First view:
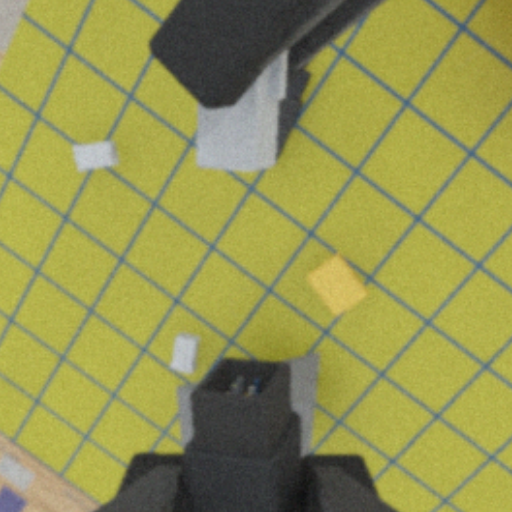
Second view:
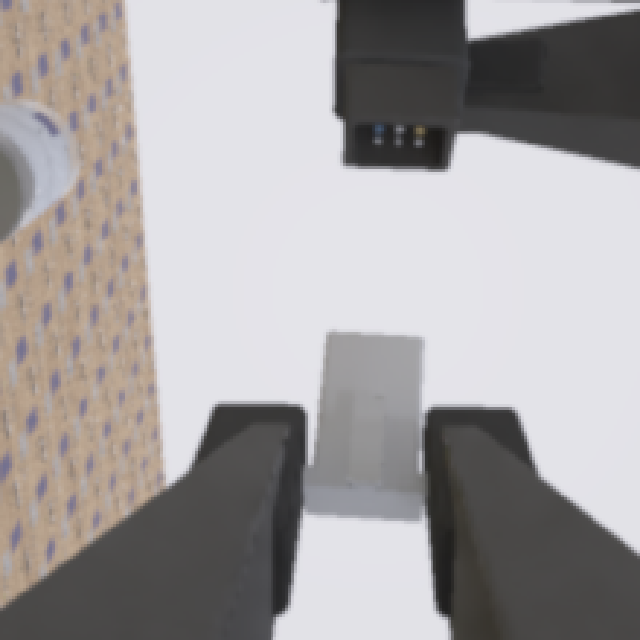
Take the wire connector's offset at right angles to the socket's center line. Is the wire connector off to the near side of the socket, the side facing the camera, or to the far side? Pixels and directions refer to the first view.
far
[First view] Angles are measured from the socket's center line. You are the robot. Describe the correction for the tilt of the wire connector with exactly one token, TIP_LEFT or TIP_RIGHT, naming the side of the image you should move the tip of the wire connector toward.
TIP_RIGHT
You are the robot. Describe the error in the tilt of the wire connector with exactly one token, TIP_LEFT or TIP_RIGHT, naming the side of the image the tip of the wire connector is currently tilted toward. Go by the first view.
TIP_LEFT
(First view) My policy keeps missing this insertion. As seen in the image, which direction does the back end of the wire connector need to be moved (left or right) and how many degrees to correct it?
Left, 4 degrees
